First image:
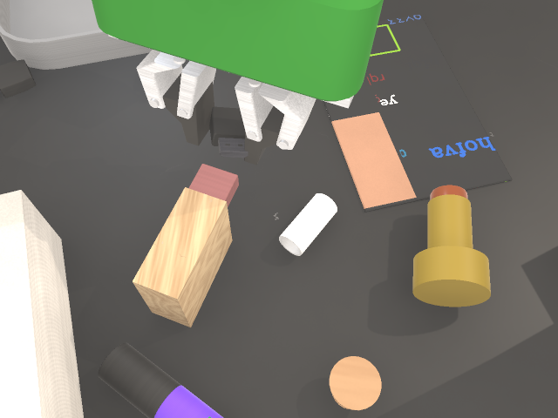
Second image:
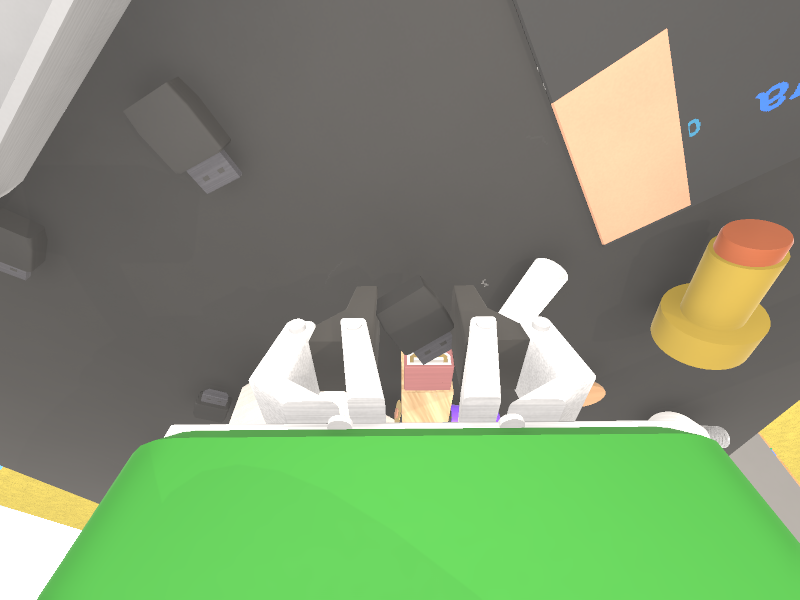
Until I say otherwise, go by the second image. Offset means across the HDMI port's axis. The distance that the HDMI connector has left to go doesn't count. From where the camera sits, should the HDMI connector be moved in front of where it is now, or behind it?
behind

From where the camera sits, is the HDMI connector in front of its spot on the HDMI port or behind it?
in front

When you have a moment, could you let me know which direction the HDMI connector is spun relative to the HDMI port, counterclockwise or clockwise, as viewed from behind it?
Counterclockwise

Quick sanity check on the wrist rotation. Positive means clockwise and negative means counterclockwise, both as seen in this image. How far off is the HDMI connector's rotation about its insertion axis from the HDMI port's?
-12°

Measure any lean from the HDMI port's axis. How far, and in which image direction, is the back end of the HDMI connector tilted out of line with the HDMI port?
31° to the left

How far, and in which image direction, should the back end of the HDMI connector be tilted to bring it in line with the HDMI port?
31° to the right

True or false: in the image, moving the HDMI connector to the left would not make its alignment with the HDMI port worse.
True

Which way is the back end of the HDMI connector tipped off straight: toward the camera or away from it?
The back end is tipped away from the camera.

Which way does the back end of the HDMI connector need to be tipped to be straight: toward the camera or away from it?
The back end needs to be tipped toward the camera.
